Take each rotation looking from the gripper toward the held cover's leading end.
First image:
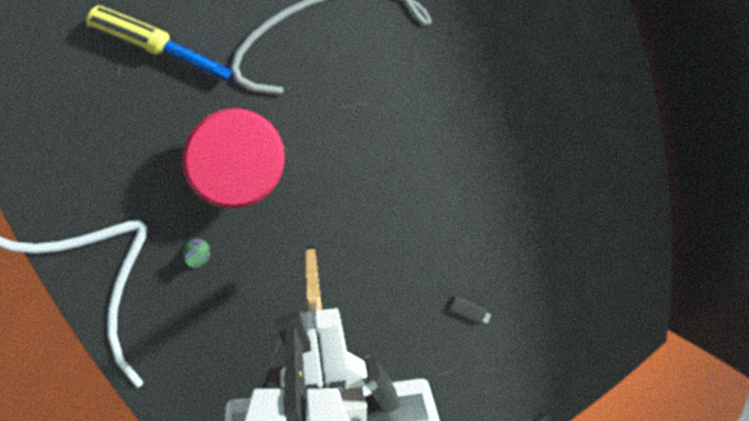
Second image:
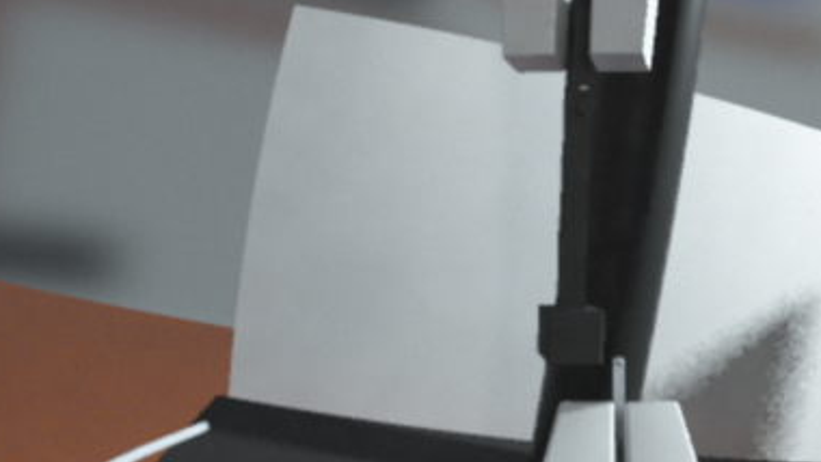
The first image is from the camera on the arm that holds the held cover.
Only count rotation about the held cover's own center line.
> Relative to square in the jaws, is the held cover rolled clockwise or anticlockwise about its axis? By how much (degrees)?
anticlockwise, 19.7°
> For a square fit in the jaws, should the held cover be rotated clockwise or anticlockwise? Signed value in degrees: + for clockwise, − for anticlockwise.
19.7
